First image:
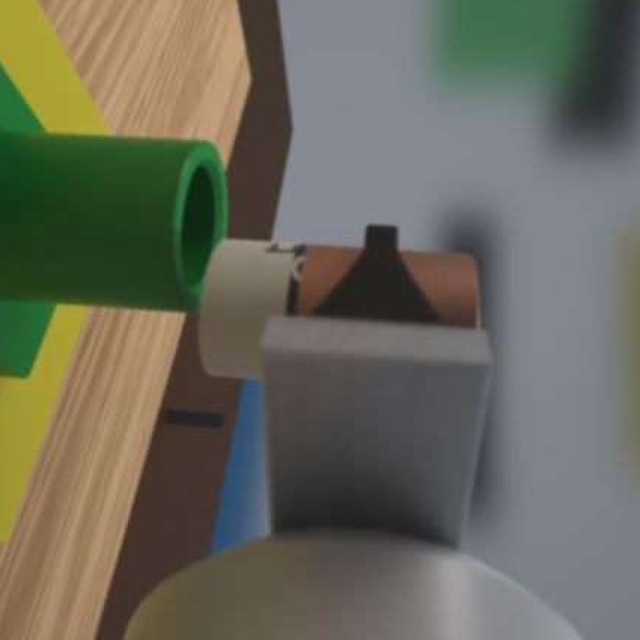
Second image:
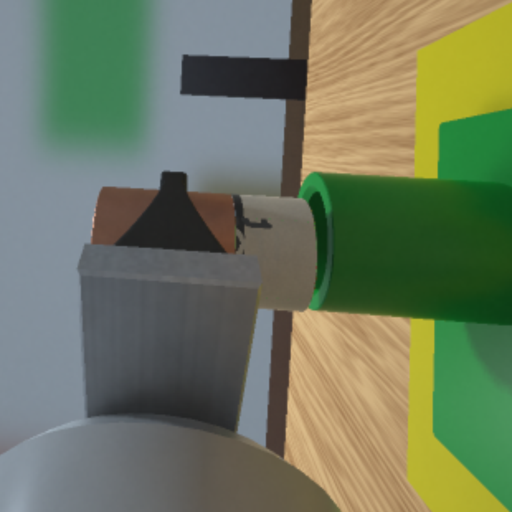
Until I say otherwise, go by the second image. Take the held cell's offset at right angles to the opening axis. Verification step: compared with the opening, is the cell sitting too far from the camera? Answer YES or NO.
NO
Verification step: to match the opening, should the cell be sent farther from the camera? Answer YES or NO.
YES
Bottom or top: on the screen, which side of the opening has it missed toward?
bottom
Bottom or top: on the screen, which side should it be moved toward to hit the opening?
top
